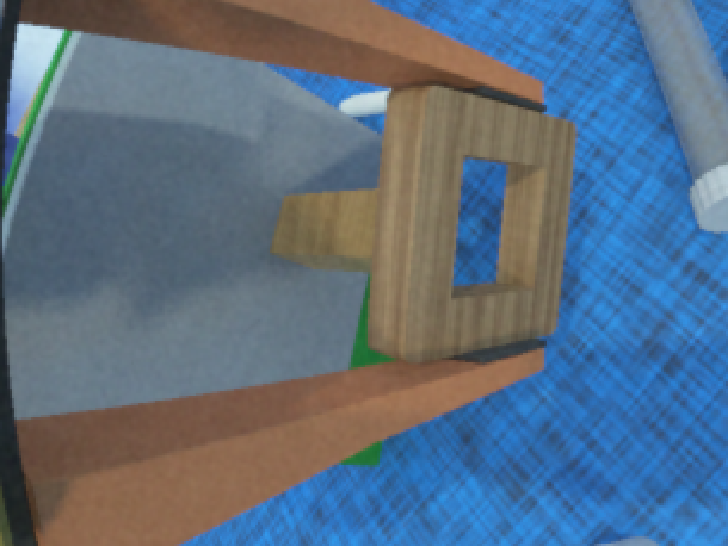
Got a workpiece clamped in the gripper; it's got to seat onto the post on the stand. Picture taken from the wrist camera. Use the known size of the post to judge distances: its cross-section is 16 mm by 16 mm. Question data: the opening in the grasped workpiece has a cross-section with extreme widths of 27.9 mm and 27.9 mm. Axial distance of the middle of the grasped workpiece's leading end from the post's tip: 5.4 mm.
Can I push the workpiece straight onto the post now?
No. Swing the workpiece's back end 7 degrees up in the image and 2 degrees away from the camera, pivoting on its leading end. Turn it 18 degrees clockwise, as seen from its back end. Then guide it straight on.

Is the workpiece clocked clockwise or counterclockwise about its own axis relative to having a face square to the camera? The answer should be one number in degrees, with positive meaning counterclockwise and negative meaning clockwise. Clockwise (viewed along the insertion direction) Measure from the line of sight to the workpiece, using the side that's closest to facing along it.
+5

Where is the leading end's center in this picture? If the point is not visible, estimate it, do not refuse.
(462, 222)

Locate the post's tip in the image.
(437, 232)

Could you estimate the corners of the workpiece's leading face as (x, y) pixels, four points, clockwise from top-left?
(387, 85), (540, 121), (520, 324), (365, 352)

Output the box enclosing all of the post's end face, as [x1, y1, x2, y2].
[413, 197, 458, 266]

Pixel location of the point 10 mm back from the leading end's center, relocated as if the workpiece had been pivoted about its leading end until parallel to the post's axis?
(500, 222)
